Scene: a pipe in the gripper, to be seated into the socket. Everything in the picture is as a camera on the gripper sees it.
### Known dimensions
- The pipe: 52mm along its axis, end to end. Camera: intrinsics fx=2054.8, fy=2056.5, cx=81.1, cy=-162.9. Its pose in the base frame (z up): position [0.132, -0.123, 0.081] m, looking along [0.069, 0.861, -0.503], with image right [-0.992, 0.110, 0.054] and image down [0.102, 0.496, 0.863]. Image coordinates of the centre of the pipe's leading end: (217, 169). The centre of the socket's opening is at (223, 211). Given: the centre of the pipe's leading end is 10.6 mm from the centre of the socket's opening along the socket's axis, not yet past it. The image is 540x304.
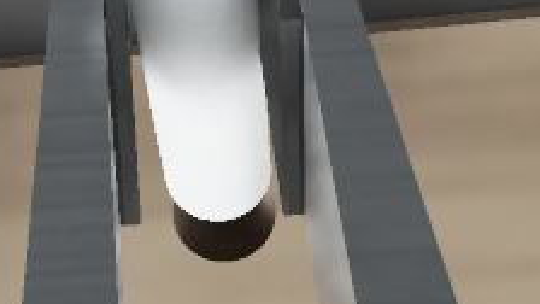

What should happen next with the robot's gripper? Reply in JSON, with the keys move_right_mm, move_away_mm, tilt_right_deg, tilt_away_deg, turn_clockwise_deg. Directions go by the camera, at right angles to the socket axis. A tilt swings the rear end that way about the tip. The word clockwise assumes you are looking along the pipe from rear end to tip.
{"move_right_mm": 0.0, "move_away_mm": 0.1, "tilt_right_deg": 0, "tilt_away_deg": 0, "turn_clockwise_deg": 0}
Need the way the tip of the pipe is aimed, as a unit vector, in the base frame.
[0.01, 1.00, 0.00]
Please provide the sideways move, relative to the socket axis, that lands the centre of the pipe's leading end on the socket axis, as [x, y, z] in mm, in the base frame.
[0.0, 0.0, -0.1]
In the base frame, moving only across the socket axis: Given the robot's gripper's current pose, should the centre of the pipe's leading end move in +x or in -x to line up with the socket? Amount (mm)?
0.0 mm
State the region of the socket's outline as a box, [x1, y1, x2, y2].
[172, 162, 275, 262]
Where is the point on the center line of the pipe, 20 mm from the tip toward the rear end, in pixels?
(204, 75)
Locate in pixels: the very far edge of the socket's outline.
(216, 163)
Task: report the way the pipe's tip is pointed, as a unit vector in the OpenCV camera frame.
[0.10, 0.50, 0.86]
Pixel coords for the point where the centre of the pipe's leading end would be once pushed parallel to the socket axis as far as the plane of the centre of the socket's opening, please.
(223, 212)
